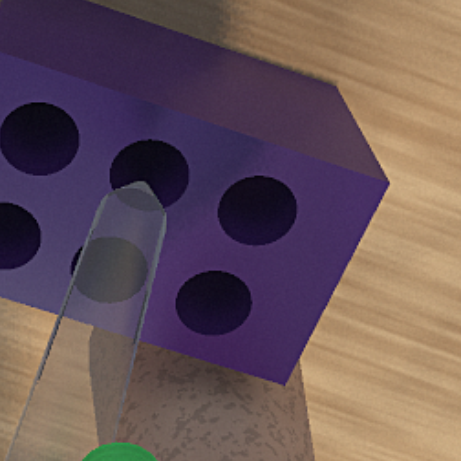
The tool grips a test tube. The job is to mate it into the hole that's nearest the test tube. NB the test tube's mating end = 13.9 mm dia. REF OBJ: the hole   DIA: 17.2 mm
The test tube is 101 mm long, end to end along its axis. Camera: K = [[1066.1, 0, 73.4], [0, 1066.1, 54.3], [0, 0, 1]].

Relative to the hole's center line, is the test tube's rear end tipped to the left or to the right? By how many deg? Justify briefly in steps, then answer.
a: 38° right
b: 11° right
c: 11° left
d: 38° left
Tip at (140, 188)
50 mm back along its center line: (96, 335)
If it were straight, that would be at (153, 334)
The difference has a component of 57.3 px to the left
At about 6.16 px/mm, that's 57.3 / 6.16 = 9.3 mm
Its rear end leans asin(9.3 / 50) = 11° that way, so its tip points to the right
So: c

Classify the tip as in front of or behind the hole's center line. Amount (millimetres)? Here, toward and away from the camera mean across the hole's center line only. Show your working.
Tip at (140, 188), hole at (149, 175)
Gap along the axis ≈ 8.9 mm
Pushed straight in, it lands at (139, 168)
Its miss has a component of 7.7 px toward the viewer
Scale that way ≈ 4.19 px/mm
Offset = 7.7 / 4.19 = 1.8 mm
So: 1.8 mm in front

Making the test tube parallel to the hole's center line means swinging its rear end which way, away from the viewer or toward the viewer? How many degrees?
0°

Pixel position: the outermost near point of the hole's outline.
(146, 139)

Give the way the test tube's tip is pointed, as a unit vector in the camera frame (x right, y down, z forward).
[0.20, -0.36, 0.91]

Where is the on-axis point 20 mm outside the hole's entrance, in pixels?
(154, 222)

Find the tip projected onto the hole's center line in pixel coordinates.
(151, 195)

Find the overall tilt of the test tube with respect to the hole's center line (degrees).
11
